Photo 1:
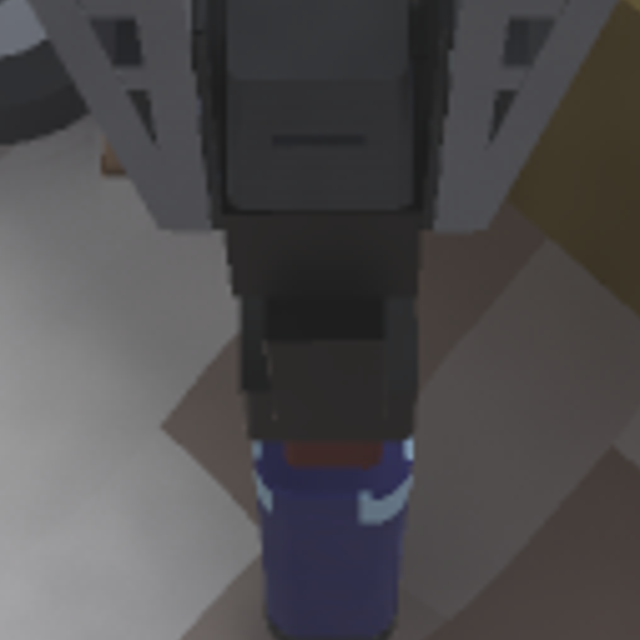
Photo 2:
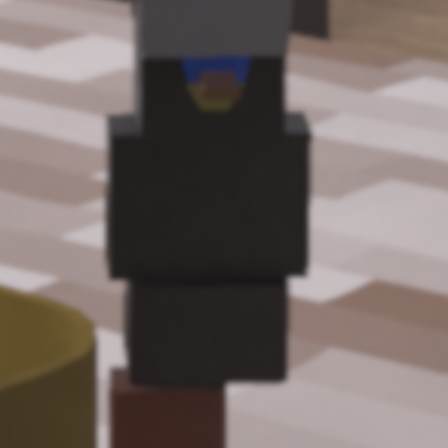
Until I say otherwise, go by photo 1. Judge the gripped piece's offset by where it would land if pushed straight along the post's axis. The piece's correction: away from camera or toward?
Away from the camera.
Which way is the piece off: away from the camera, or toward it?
toward
